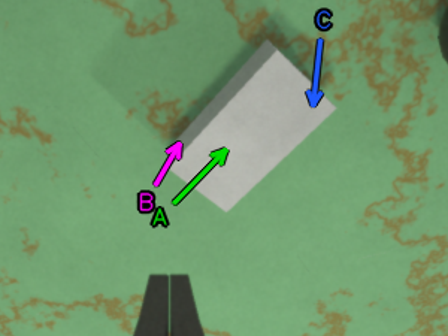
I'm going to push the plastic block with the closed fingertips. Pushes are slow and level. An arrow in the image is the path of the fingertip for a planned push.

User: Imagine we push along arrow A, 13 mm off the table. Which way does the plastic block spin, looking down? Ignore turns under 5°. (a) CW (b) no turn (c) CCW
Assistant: b
